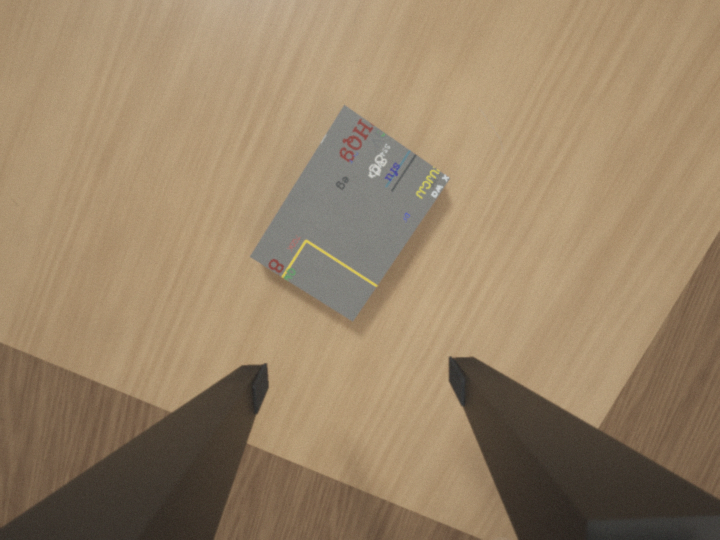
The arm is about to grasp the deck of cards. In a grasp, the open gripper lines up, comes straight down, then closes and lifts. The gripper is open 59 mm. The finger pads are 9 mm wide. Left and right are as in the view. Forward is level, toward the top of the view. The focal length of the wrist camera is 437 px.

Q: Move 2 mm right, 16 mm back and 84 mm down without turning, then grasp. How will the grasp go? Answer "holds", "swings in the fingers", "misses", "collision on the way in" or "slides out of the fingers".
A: misses

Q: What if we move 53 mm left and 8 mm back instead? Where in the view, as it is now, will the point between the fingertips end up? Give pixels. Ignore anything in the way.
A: (199, 396)

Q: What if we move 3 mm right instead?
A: (367, 371)

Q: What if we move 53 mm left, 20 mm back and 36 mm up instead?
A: (151, 508)

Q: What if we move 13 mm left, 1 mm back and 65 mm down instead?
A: (328, 318)

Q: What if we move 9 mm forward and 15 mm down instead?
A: (357, 331)

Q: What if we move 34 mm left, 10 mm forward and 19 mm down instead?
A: (264, 324)

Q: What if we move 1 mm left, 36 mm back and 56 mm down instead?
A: (355, 395)
